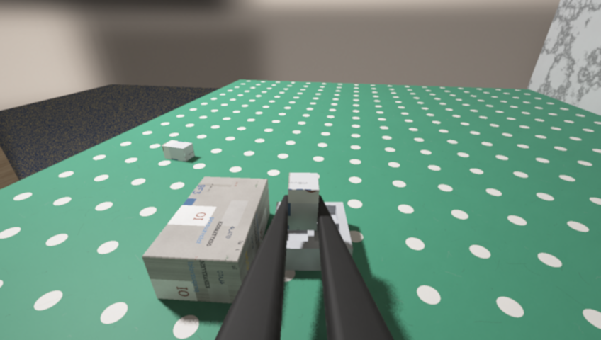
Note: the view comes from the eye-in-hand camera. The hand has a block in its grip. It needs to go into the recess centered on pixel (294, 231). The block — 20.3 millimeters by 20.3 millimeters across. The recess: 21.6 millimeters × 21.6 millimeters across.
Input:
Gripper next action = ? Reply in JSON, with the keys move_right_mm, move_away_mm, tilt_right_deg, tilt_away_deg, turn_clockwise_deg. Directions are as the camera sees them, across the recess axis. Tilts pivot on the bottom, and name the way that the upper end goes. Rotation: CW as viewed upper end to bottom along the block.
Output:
{"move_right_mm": -6.2, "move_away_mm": 8.1, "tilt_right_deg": -1, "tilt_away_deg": 4, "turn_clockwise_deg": 1}
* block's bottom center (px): (302, 220)
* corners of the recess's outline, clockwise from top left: (282, 223), (307, 223), (307, 241), (280, 240)
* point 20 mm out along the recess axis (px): (294, 211)
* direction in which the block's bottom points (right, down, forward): [-0.02, 0.85, 0.53]
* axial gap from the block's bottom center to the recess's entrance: 17.3 mm
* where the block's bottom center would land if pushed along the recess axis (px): (302, 238)
